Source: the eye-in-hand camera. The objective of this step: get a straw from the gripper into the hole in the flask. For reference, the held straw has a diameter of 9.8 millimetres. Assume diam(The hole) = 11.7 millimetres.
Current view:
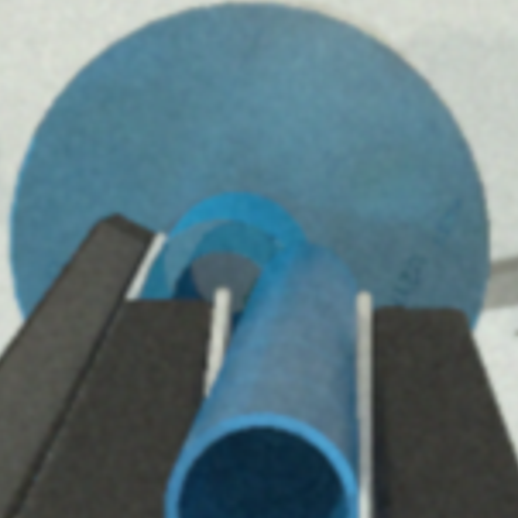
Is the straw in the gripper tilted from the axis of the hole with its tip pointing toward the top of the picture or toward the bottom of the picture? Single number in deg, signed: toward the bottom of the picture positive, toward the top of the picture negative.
2
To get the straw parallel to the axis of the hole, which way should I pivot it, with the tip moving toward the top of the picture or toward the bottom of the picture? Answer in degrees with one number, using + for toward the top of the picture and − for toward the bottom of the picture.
2
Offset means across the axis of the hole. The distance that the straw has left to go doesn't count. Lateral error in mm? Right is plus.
9.8 mm
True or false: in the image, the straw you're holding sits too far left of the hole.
False
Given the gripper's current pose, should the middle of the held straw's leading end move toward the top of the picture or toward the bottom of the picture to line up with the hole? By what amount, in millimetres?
down, 5.1 mm
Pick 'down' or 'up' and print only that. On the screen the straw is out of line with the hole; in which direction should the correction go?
down
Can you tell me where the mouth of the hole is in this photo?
(223, 303)
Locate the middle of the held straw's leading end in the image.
(306, 293)
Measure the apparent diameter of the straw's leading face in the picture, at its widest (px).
100 px
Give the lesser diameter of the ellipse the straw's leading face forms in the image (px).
98 px
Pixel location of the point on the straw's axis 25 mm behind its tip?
(300, 324)
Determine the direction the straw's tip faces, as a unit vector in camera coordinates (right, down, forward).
[0.09, 0.04, 1.00]
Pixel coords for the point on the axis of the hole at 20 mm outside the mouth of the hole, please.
(211, 334)
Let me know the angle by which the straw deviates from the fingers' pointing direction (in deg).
29°
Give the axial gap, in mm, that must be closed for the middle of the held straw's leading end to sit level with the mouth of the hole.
Unclear from nearly end-on: about 19 to 44 mm. A side view would settle it.
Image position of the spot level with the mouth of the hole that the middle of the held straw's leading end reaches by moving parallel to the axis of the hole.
(311, 258)
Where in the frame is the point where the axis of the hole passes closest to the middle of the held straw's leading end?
(207, 343)
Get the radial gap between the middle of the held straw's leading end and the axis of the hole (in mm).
11.1 mm
